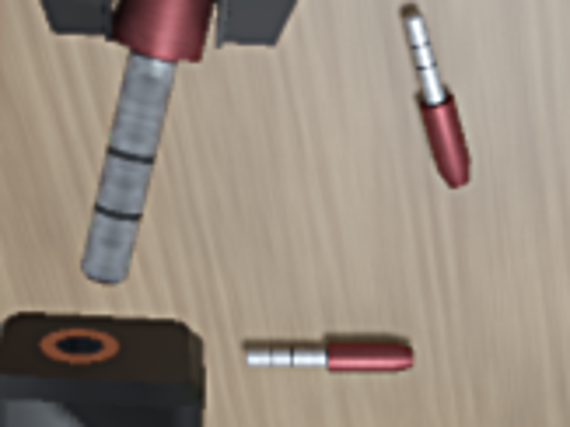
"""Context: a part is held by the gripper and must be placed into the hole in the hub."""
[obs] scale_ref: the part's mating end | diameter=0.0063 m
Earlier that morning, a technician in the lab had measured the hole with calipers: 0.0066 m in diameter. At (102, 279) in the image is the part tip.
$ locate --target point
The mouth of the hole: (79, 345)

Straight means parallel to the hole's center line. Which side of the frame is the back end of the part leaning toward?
Right
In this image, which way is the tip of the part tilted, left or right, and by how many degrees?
Left, 10.5 degrees
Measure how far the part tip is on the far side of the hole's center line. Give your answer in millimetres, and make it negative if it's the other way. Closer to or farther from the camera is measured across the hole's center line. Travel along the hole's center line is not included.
-0.3
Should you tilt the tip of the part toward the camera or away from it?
away
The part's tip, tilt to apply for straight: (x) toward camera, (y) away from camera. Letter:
y
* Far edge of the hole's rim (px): (80, 335)
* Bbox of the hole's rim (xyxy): [54, 335, 104, 356]
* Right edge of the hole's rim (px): (104, 346)
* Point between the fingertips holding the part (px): (164, 17)
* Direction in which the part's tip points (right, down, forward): [-0.24, 0.92, 0.30]
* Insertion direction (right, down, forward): [-0.06, 0.92, 0.38]
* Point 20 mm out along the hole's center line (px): (83, 201)
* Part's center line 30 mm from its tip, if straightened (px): (110, 46)
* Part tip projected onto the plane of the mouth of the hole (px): (99, 347)
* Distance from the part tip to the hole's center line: 2.7 mm
